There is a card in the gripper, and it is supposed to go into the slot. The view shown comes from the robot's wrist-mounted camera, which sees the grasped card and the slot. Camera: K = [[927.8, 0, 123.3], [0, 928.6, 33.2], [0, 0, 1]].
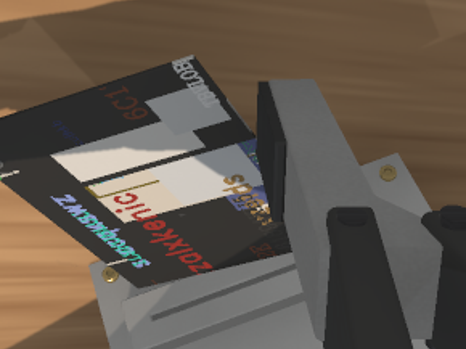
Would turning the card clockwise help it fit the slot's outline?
No.

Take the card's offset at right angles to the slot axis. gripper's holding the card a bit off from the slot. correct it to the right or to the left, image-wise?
to the right

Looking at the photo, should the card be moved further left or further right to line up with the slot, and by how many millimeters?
Further right, 2.7 mm

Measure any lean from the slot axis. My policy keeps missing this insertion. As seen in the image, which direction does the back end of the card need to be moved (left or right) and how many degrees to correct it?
Right, 14 degrees
